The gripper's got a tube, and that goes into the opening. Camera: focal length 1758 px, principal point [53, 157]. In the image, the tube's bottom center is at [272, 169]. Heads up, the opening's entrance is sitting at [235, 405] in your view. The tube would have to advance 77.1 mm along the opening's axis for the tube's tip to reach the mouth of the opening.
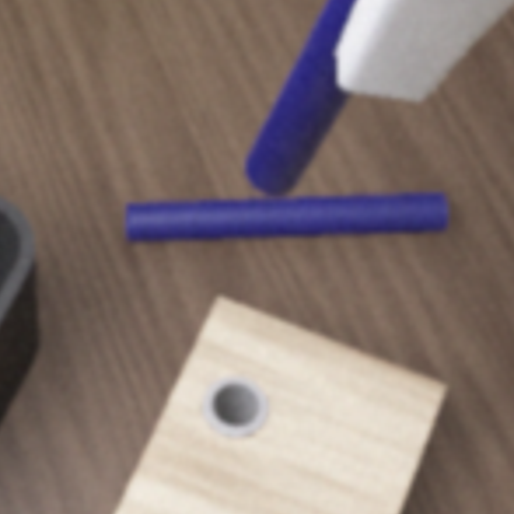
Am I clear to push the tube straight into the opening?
No. Swing the tube's tail end 9 degrees to the left and 7 degrees away from the viewer, pivoting on its bottom. Then slide it straight in.
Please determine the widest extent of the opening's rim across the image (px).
49 px
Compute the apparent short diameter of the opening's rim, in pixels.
44 px
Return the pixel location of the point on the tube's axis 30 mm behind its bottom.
[327, 72]
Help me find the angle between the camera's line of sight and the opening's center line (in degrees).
26 degrees
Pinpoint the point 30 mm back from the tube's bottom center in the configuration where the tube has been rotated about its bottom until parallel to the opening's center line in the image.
[293, 41]
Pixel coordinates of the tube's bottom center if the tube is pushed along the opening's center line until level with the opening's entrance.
[235, 405]
